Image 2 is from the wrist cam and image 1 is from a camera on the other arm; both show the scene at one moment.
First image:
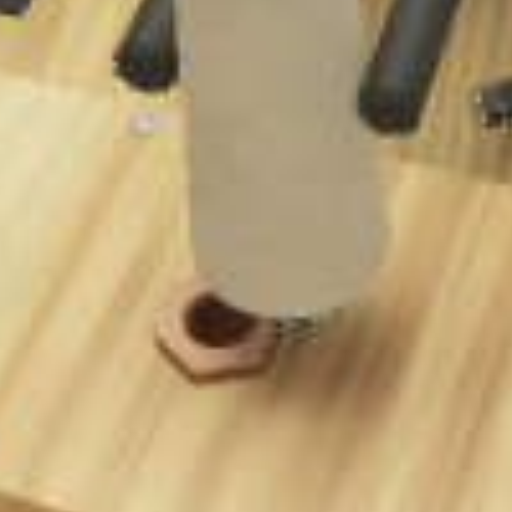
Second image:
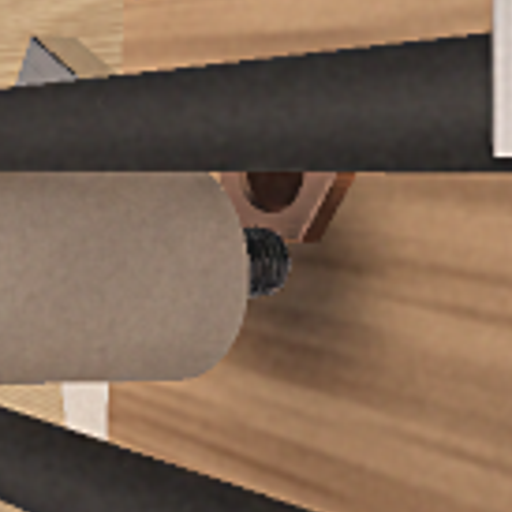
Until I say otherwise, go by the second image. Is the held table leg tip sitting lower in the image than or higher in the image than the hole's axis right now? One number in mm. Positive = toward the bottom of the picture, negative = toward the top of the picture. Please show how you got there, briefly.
Leading end at [265, 261], hole at [270, 169]
Gap along the axis ≈ 3.2 mm
Pushed straight in, it lands at [281, 260]
Its miss has a component of 90.7 px toward the bottom of the picture
Scale that way ≈ 6.91 px/mm
Offset = 90.7 / 6.91 = 13.1 mm
Final answer: +13.1

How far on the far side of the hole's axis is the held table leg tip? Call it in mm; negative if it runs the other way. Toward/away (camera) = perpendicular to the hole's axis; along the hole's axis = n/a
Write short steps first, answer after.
The second image: leading end at [265, 261], hole at [270, 169]
The first image: leading end at [298, 310], hole at [219, 317]
Let g be the gap along the axis, d the offset away from the second image's camera, and s the offset downward in the second image
s ≈ 13.1 mm
In the second image it looks 0.6 mm out along the axis: 0.69 g + 0.72 d - 0.04 s = 0.6
In the first image it looks -0.9 mm out along the axis: 0.61 g - 0.74 d - 0.3 s = -0.9
Solving: g = 3.2 mm, d = -1.5 mm
Final answer: -1.5
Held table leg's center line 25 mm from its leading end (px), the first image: [287, 210]
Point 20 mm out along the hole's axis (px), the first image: [206, 240]
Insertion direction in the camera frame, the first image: [0.04, 0.65, 0.76]
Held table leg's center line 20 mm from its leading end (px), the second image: [156, 266]
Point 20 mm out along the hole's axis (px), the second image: [163, 169]
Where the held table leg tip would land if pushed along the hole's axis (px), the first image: [299, 322]
